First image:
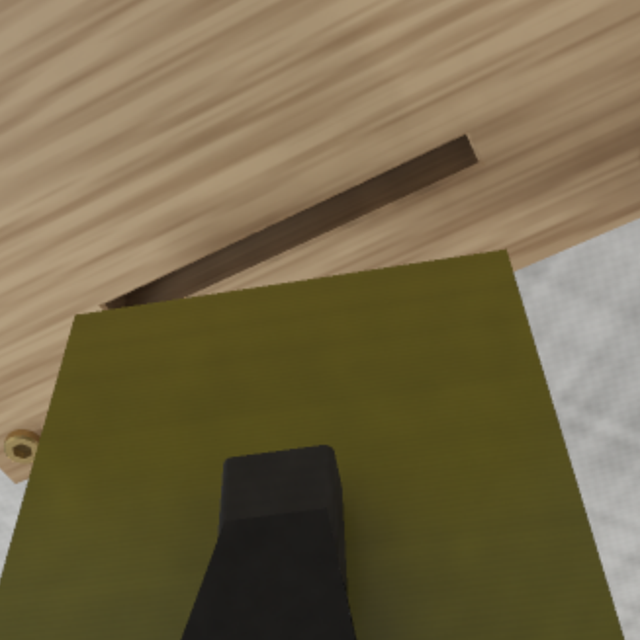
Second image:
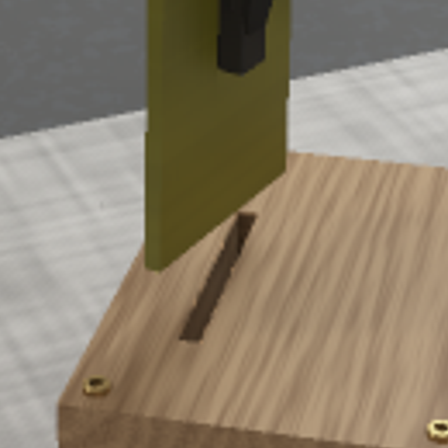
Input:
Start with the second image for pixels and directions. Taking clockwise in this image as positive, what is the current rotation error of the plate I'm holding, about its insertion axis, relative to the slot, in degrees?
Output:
+17°
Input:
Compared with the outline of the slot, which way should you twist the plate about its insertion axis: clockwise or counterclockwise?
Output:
Twist it counterclockwise.
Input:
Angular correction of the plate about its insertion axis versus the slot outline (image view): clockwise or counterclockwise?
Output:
counterclockwise
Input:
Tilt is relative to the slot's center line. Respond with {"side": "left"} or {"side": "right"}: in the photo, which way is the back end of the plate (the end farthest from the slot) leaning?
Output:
{"side": "right"}
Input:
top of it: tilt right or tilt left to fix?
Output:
left
